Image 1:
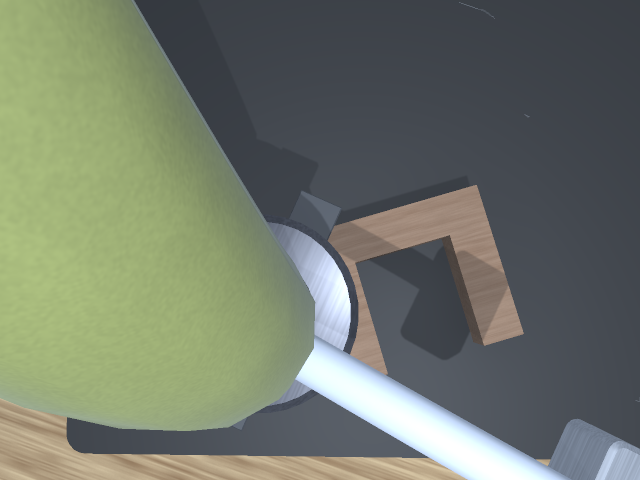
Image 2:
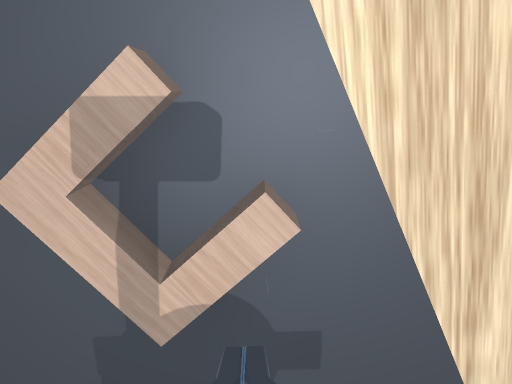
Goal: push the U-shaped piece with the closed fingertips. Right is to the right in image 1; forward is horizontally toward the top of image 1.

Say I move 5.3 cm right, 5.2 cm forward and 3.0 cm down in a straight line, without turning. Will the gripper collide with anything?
Yes.
